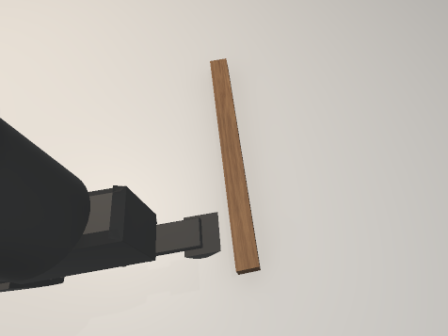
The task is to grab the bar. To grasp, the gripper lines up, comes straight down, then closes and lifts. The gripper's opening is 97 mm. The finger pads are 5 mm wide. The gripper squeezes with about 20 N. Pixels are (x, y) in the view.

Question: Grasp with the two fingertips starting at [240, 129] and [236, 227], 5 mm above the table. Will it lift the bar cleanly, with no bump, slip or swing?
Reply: No.
